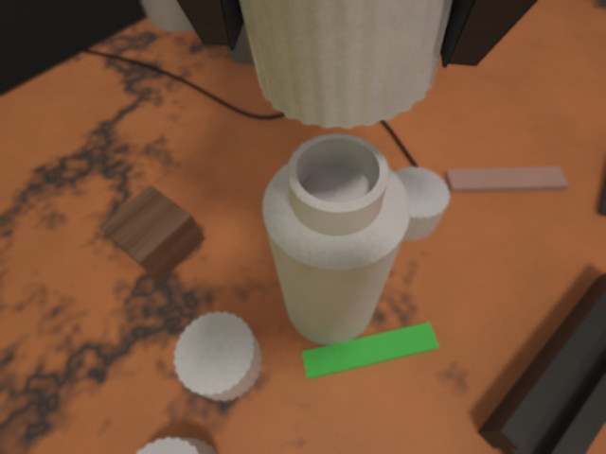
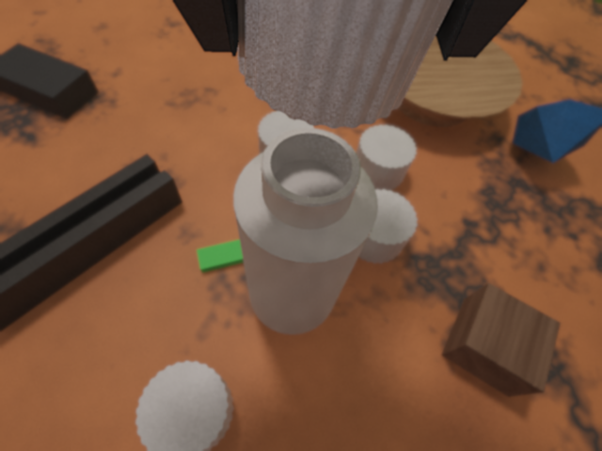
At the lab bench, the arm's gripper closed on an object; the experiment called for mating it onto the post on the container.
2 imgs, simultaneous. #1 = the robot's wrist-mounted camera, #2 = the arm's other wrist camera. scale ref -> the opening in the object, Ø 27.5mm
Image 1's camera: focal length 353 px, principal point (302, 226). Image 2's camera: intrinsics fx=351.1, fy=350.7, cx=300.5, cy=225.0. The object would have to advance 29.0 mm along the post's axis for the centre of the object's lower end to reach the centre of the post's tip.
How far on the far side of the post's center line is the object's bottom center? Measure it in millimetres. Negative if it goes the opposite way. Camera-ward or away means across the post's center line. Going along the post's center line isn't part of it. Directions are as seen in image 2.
0.0
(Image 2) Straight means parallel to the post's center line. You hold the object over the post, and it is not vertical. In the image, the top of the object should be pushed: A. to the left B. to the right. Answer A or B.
A
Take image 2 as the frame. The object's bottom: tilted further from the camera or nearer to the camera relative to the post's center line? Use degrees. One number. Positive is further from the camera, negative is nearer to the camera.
0
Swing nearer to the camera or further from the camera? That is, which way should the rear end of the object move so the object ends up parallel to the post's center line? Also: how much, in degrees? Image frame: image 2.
0 deg
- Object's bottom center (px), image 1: (345, 68)
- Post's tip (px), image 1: (337, 168)
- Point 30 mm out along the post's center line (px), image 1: (343, 62)
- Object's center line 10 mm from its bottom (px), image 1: (344, 13)
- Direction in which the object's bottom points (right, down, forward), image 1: [0.11, 0.53, 0.84]
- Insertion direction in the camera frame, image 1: [0.04, 0.52, 0.85]
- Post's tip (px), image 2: (311, 163)
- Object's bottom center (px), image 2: (324, 64)
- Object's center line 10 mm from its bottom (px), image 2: (336, 12)
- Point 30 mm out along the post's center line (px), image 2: (327, 60)
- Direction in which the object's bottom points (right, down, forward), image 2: [-0.14, 0.48, 0.86]
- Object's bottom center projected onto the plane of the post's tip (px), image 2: (310, 163)
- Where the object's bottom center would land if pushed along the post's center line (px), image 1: (338, 169)
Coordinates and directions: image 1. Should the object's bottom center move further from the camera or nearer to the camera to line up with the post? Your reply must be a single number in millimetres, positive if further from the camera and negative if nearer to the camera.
+0.1
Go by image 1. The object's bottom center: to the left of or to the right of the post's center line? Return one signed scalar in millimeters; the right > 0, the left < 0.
+0.3
